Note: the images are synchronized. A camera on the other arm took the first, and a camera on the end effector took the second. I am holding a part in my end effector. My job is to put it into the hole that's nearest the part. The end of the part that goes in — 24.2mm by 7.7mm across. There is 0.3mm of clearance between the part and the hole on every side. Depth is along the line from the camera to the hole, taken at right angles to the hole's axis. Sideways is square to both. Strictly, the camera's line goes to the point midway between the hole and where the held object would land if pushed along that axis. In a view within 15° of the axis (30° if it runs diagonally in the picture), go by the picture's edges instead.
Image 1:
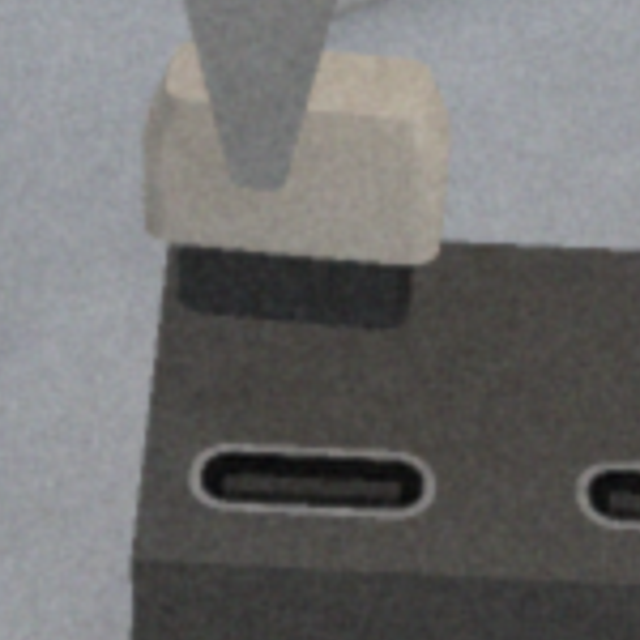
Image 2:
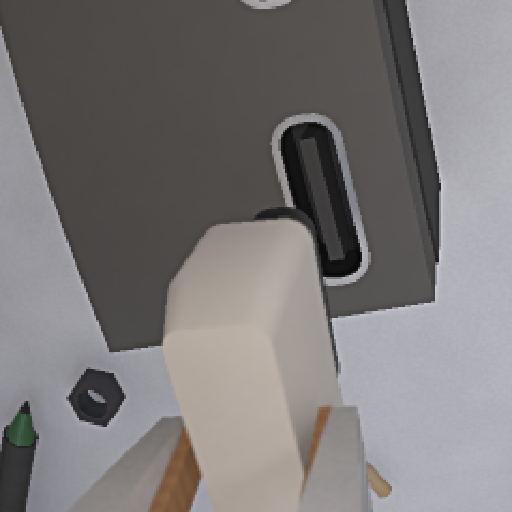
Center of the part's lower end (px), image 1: (293, 299)
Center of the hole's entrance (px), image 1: (312, 480)
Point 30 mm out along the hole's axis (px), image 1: (321, 272)
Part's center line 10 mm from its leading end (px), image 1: (295, 223)
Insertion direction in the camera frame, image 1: [-0.02, 0.71, 0.70]
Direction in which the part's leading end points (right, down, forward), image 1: [-0.01, 0.73, 0.69]
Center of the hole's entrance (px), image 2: (321, 202)
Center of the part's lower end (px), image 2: (296, 301)
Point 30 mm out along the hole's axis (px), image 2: (284, 296)
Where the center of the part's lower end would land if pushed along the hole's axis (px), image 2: (326, 219)
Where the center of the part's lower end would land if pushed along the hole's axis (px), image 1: (287, 480)
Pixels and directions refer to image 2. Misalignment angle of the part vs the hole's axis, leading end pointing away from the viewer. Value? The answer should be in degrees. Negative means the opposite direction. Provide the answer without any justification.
-1
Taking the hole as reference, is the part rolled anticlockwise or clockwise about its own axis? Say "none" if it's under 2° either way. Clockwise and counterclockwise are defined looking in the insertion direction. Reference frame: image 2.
Clockwise
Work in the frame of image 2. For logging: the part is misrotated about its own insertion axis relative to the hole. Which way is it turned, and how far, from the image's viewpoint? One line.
clockwise 5 degrees
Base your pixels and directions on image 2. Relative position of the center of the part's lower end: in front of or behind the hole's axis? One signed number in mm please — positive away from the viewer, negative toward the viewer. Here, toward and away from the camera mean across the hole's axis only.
+2.3
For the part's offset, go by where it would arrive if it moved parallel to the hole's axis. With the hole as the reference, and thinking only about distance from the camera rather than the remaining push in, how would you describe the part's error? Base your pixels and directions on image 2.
Further from the camera than the target
